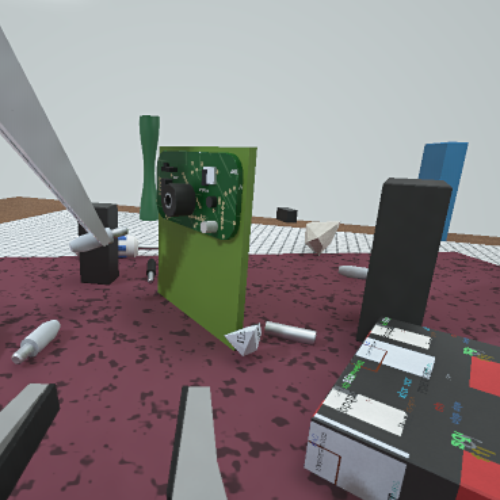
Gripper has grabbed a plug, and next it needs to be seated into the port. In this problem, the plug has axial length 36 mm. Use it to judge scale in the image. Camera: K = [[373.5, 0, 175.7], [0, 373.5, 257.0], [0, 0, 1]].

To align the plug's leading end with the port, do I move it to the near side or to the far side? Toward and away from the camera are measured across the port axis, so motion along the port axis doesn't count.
Near side
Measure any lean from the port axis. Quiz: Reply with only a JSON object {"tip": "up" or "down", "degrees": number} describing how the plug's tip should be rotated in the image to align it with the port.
{"tip": "down", "degrees": 12}
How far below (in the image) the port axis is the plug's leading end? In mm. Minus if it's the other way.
+15.1
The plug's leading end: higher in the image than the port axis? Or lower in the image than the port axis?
Lower
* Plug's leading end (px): (127, 229)
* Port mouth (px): (168, 200)
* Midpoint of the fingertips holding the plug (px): (102, 241)
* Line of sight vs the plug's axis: 73°
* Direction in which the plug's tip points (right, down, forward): [0.87, -0.32, 0.39]
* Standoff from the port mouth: 10.8 mm
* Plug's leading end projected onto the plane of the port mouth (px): (143, 228)
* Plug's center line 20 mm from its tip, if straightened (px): (95, 232)
